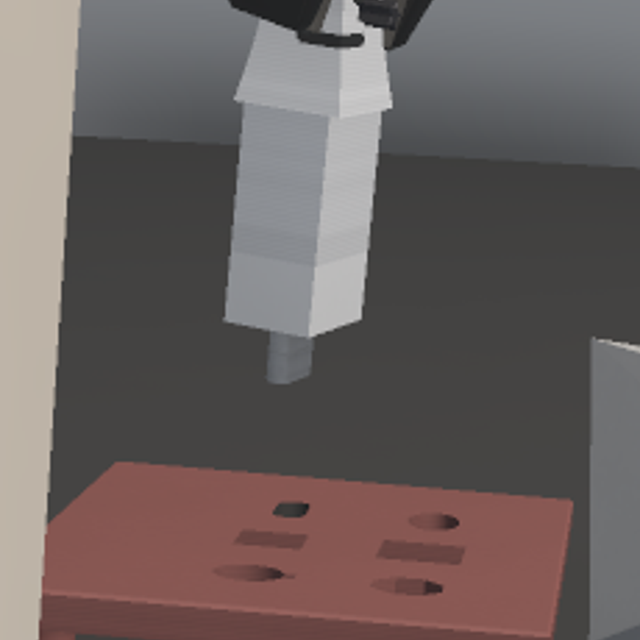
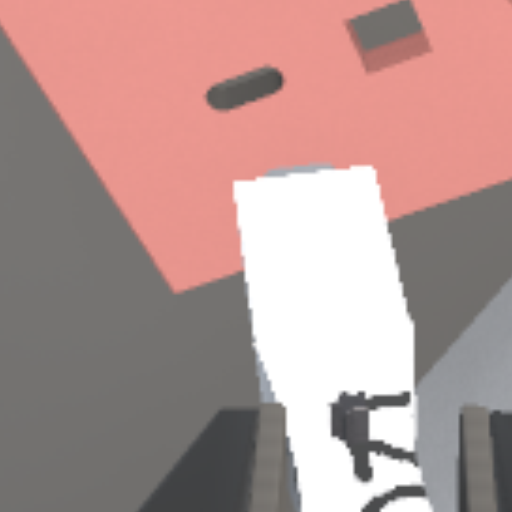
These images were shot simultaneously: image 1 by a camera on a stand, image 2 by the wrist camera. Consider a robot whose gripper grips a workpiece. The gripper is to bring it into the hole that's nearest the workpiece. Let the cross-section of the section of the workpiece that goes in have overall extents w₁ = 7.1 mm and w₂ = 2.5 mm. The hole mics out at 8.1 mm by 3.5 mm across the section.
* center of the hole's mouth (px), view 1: (291, 509)
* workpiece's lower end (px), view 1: (288, 377)
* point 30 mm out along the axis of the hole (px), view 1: (310, 227)
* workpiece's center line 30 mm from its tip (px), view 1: (315, 90)
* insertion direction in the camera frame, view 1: [-0.08, 0.99, 0.13]
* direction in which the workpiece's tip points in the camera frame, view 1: [-0.11, 0.97, 0.20]
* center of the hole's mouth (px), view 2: (244, 89)
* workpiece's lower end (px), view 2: (299, 176)
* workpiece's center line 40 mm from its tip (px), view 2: (356, 486)
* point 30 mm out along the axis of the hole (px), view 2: (257, 300)
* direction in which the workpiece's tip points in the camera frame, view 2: [-0.12, -0.70, 0.70]
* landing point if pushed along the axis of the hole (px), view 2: (290, 78)
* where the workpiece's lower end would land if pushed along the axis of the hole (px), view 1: (278, 517)

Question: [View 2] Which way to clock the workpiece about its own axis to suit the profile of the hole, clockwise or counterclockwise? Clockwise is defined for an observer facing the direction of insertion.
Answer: counterclockwise

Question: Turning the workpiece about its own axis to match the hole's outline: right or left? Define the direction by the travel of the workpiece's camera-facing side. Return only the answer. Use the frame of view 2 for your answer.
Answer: left

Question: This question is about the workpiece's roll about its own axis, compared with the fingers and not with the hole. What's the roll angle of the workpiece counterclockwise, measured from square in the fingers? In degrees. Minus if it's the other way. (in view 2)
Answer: 3

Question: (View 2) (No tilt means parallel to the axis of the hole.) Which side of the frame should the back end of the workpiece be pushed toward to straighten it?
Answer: Left

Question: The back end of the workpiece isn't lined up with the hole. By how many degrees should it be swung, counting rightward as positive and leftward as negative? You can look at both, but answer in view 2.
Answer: -3°

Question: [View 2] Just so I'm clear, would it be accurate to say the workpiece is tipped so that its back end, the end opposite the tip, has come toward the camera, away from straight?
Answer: Yes

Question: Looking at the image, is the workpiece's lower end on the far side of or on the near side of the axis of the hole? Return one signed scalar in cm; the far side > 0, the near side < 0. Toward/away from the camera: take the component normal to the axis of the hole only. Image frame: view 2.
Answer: -0.1

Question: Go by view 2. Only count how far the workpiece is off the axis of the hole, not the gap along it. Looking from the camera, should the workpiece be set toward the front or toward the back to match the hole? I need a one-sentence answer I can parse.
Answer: It should be set toward the back.

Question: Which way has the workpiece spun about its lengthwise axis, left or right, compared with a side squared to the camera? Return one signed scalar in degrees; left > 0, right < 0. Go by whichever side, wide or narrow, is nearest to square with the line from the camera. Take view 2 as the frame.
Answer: -4

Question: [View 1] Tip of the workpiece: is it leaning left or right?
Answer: Left.

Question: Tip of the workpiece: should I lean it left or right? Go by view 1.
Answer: Right.

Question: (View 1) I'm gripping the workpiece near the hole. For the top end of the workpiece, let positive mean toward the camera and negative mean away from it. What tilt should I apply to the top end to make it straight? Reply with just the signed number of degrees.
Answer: -4

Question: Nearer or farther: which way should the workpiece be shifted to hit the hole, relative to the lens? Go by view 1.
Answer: Farther

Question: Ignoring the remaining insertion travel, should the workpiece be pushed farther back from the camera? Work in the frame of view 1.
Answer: Yes.
